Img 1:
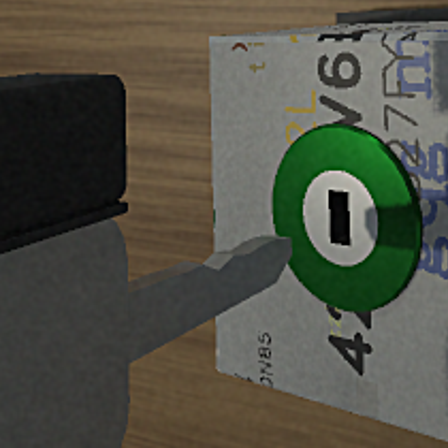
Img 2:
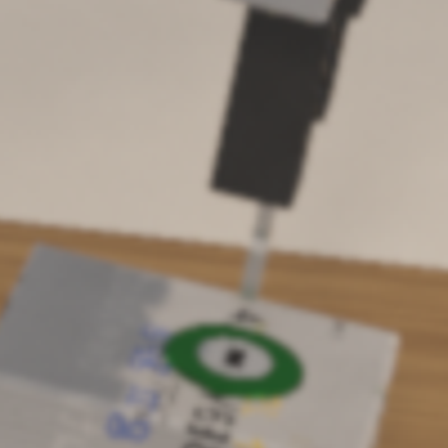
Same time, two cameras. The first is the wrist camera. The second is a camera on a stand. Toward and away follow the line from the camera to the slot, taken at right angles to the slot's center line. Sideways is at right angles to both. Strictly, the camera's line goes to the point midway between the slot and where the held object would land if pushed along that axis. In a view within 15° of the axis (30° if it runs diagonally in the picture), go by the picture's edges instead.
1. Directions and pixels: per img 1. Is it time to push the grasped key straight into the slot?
Yes. It's lined up and straight, so slide it straight in.
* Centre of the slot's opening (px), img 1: (339, 217)
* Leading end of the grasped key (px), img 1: (282, 244)
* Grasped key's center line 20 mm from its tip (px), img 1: (147, 310)
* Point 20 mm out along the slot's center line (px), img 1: (233, 268)
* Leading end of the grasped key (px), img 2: (247, 297)
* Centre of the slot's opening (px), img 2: (234, 358)
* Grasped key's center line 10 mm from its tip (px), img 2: (259, 245)
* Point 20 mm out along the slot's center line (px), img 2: (257, 254)
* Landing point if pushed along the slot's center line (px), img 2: (234, 358)
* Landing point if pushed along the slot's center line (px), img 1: (339, 217)
